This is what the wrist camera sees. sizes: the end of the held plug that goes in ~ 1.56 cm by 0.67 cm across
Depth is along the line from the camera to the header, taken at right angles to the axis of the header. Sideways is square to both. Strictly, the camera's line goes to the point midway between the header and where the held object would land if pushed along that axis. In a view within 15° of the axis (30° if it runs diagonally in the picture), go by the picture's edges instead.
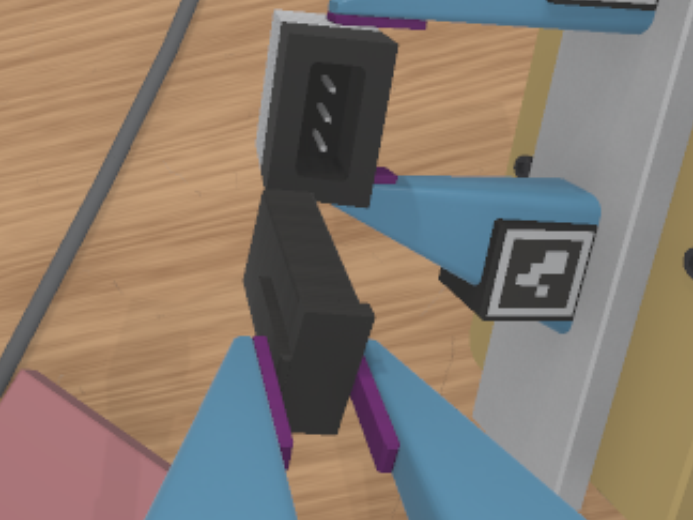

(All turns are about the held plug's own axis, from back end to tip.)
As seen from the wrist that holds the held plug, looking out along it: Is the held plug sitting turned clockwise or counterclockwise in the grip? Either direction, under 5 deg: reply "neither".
neither

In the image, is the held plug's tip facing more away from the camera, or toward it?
Away
